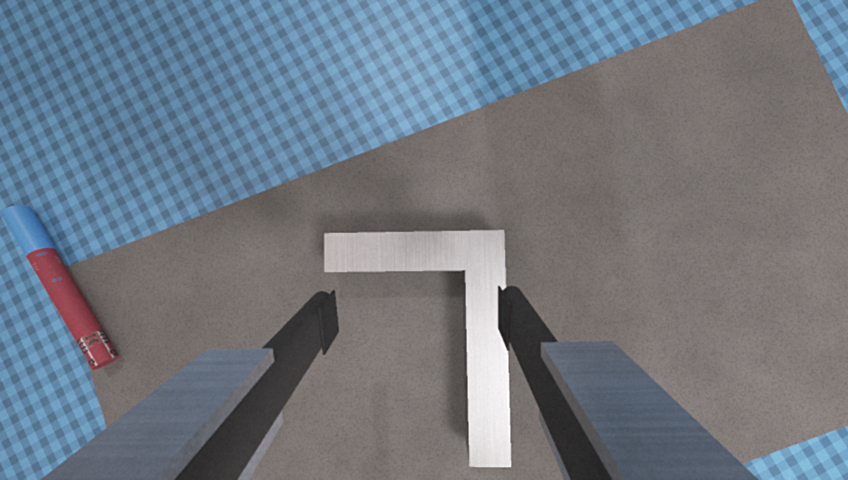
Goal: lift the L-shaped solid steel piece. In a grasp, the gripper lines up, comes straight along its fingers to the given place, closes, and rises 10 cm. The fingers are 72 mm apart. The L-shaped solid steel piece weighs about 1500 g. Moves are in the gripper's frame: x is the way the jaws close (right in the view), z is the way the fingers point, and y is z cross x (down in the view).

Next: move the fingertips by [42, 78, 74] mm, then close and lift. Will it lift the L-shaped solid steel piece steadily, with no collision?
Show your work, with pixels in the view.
Open fingertips: [435, 368] and [537, 367]
Their height above the table: 10 mm
Way in: clear.
The fingers overlap it by 23 mm from their tips.
Width at the pads: 26 mm
Once gripped, the pads press on it head-on.
Weight: about 1500 g
Center of mass: [450, 306]
That's more twist than the pads can resist.
Answer: No
